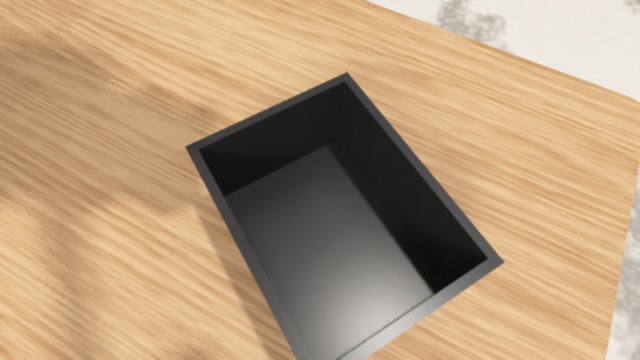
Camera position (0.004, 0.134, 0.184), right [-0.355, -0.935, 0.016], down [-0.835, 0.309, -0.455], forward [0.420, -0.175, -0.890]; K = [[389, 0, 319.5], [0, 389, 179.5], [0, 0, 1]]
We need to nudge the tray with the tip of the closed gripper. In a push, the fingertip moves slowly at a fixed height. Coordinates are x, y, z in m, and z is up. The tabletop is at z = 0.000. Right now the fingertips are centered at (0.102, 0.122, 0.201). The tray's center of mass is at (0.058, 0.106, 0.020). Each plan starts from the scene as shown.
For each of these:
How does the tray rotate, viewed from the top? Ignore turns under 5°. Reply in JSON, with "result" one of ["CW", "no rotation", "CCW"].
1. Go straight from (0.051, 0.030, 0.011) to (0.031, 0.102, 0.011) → {"result": "CW"}
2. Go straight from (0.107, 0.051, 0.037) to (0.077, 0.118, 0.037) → {"result": "CCW"}
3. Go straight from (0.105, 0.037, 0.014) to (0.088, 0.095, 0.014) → {"result": "CCW"}
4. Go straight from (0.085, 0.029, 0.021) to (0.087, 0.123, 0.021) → {"result": "CCW"}
